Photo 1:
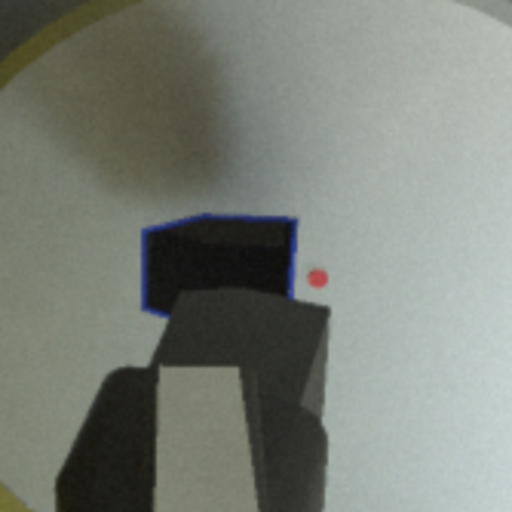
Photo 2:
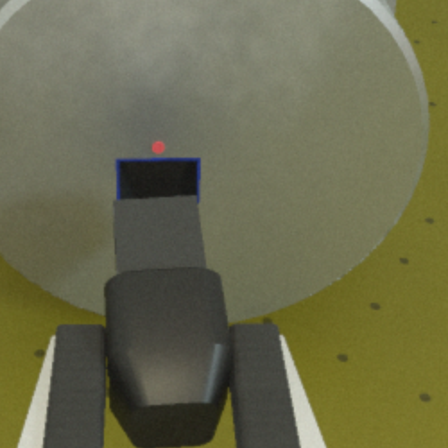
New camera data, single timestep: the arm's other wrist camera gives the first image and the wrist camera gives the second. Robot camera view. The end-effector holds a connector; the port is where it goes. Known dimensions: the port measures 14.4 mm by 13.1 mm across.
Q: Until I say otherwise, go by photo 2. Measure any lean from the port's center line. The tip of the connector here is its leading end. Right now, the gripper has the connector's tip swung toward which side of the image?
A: Left
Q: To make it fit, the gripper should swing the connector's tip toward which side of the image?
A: Right
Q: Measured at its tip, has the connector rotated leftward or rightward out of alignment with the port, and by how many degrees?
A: Leftward, 3°
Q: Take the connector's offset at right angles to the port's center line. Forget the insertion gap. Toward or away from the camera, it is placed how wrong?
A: Too much toward the camera
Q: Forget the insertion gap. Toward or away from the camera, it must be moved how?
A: Away from the camera
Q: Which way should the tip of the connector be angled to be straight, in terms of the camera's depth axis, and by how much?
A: Away from the camera, 15°
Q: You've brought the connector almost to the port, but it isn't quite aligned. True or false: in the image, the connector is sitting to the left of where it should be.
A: True
